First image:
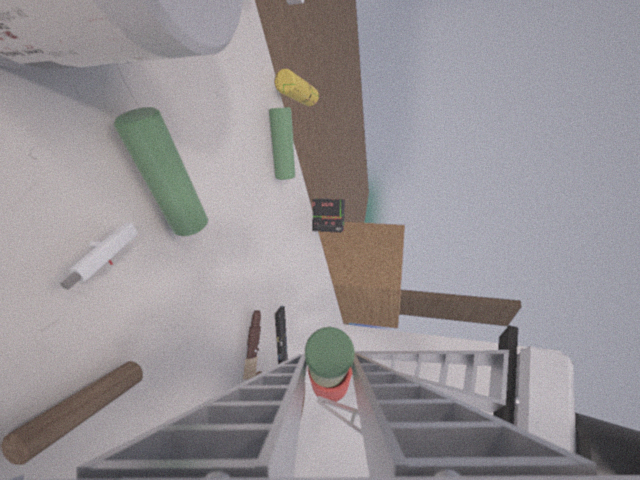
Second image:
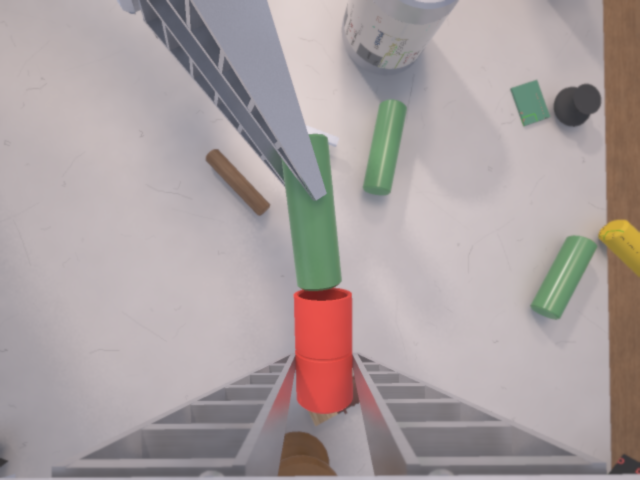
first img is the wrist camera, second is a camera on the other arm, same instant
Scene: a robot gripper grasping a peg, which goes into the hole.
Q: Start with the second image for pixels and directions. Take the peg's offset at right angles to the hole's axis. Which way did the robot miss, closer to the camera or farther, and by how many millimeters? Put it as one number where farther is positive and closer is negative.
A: +1 mm
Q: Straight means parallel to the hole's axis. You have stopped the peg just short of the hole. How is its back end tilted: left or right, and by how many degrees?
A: Left, 5°
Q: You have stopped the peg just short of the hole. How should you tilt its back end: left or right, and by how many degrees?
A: Right, 5°
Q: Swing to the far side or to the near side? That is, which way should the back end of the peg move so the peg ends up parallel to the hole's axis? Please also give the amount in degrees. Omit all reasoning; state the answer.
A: Far side, 3°
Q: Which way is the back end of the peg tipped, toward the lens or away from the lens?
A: Toward the lens
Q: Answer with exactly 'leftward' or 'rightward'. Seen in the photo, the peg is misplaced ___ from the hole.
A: leftward
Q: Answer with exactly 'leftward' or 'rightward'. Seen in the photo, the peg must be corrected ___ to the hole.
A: rightward
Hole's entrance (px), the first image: (329, 368)
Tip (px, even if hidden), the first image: (327, 368)
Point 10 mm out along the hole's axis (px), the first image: (329, 364)
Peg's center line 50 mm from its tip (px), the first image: (328, 356)
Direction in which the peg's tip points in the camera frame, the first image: [0.01, 0.43, 0.90]
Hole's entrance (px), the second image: (322, 293)
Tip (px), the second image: (319, 284)
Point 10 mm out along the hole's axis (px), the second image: (322, 271)
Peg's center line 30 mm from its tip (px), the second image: (312, 218)
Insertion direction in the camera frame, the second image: [0.02, 0.99, 0.12]
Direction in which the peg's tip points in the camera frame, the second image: [0.11, 0.98, 0.17]
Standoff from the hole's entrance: 4 mm
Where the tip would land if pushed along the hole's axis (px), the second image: (319, 293)
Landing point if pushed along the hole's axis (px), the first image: (327, 369)
